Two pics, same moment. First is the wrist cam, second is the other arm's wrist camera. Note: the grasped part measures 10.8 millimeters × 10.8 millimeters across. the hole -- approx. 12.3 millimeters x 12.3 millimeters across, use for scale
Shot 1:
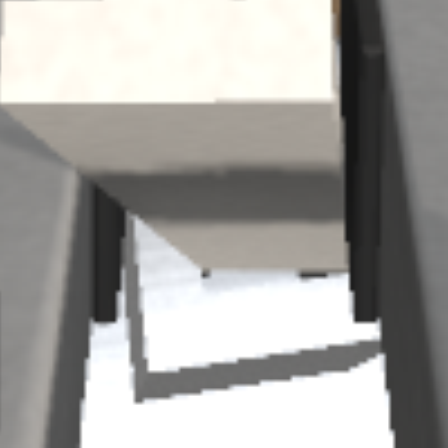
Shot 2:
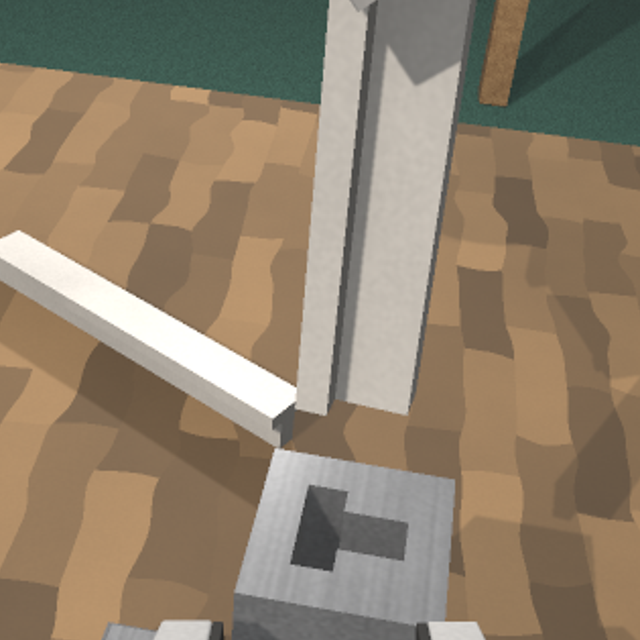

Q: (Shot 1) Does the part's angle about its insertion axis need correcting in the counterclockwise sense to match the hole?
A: Yes.

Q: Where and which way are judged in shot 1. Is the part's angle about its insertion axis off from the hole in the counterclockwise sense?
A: No.

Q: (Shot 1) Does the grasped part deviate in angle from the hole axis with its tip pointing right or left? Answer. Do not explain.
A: Right

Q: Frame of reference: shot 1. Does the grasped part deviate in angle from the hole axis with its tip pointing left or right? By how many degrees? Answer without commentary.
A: 7 deg right

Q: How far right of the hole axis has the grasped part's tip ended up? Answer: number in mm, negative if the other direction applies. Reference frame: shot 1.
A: -1

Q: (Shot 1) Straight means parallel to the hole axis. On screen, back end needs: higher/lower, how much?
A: Higher, 2°

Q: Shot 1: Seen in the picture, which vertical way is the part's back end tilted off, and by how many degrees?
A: Down, 2°

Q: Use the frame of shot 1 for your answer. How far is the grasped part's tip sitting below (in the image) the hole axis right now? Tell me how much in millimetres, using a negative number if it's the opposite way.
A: 2
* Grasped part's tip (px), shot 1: [276, 190]
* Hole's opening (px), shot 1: [268, 202]
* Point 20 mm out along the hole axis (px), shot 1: [290, 165]
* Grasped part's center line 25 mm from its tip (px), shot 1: [260, 151]
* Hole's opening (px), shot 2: [352, 532]
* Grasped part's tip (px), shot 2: [360, 393]
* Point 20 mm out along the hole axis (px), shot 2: [374, 399]
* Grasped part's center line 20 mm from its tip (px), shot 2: [382, 212]
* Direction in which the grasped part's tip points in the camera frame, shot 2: [-0.09, 0.86, 0.50]
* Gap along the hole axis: 20 mm
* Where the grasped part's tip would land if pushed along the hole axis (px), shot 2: [341, 522]
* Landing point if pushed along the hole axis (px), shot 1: [256, 224]

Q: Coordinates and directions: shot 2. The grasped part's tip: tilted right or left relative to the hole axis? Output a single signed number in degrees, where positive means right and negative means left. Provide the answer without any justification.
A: 1

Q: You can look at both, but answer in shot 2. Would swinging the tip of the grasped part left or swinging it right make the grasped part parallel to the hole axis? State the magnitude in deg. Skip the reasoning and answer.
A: 1 deg left
